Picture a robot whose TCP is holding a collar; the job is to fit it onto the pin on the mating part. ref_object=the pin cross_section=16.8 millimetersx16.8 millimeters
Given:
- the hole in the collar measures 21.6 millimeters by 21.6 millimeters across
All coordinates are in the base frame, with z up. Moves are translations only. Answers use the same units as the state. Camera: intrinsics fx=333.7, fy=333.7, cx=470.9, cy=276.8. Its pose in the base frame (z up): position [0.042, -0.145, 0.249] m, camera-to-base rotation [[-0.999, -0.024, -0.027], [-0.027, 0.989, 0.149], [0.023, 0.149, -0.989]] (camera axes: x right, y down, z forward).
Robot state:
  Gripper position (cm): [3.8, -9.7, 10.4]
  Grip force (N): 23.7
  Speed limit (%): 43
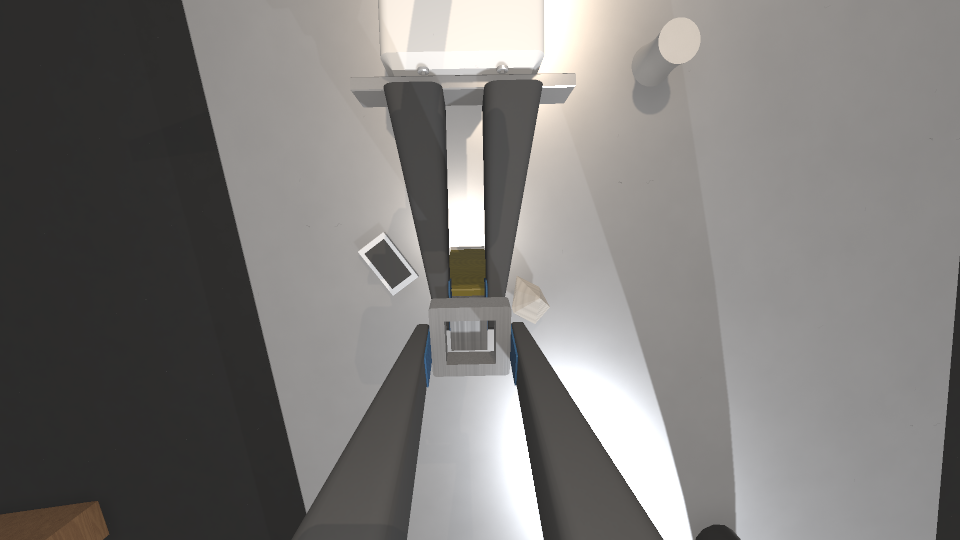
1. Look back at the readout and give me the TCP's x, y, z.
[3.8, -9.7, 10.4]
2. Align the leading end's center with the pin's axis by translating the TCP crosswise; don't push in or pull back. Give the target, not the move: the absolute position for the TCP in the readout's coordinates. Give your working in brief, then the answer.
Now at [3.8, -9.7, 10.4]
Move by [0.1, 0.2, 0.0]
x: 3.8 + 0.1 = 3.9
y: -9.7 + 0.2 = -9.5
z: 10.4 + 0.0 = 10.4
Answer: [3.9, -9.5, 10.4]
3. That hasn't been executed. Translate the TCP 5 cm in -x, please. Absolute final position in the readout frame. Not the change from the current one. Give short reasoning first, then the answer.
Now at [3.8, -9.7, 10.4]
Move by [-5.0, 0.0, 0.0]
x: 3.8 - 5.0 = -1.2
y: -9.7 + 0.0 = -9.7
z: 10.4 + 0.0 = 10.4
Answer: [-1.2, -9.7, 10.4]
